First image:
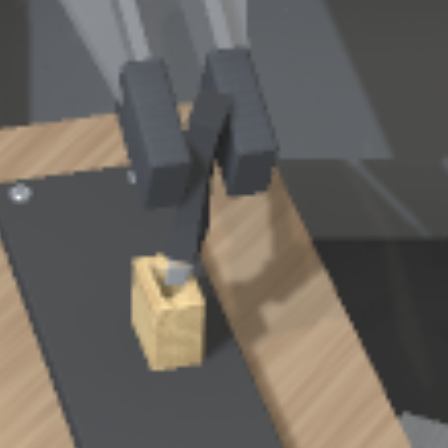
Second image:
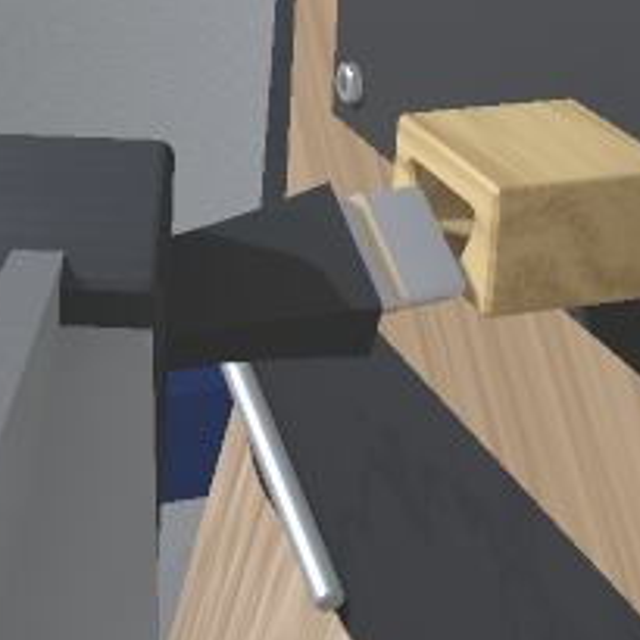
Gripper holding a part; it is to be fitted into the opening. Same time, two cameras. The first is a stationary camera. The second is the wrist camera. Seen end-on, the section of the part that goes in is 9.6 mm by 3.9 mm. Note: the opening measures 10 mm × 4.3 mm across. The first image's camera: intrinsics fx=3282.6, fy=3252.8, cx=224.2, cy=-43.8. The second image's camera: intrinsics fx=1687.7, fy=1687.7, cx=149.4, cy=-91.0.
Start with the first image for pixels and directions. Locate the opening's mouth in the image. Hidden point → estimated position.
(168, 279)
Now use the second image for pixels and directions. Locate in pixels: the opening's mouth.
(438, 212)
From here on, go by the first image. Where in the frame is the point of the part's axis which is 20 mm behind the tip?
(195, 189)
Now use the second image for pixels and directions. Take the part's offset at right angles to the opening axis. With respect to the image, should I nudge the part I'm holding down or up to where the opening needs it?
up
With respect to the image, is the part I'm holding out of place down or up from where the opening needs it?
down
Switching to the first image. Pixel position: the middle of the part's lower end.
(180, 272)
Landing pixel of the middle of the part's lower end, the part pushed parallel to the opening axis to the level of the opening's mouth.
(180, 273)
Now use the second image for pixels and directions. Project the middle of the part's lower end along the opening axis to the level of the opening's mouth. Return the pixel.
(443, 249)
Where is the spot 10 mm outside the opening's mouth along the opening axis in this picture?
(312, 226)
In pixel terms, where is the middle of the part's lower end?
(438, 249)
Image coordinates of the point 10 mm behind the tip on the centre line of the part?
(309, 275)
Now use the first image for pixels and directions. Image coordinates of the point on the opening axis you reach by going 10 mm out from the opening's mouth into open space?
(170, 237)
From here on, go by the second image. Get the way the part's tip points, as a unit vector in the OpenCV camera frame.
[0.96, -0.14, 0.23]
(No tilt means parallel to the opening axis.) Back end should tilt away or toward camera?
toward
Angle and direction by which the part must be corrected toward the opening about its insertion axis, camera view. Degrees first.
29° counterclockwise
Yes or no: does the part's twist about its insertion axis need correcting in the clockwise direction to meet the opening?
No
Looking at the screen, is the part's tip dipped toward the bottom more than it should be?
No
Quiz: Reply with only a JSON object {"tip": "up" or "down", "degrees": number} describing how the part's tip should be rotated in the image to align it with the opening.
{"tip": "down", "degrees": 4}
